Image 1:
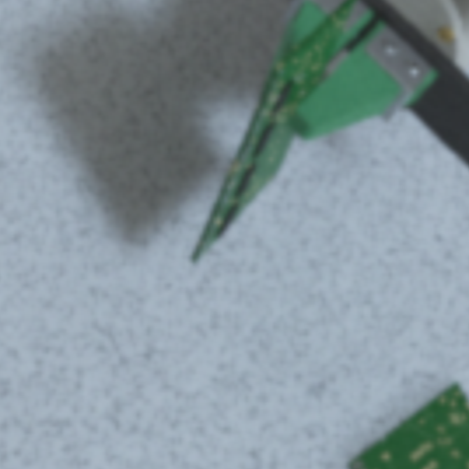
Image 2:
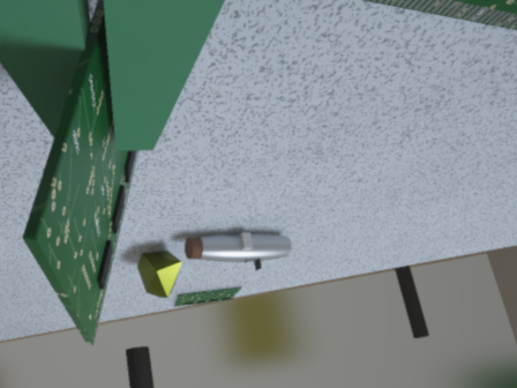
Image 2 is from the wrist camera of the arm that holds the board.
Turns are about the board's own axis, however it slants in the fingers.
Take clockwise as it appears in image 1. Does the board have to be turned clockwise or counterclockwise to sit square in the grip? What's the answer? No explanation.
clockwise
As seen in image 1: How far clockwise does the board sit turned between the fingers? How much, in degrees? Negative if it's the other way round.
-11.1
